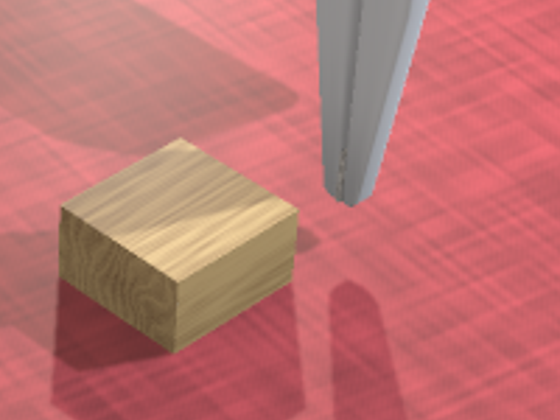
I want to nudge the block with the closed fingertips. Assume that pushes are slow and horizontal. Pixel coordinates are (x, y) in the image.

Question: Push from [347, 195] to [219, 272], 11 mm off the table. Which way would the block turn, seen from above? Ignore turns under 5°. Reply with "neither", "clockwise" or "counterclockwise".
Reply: clockwise
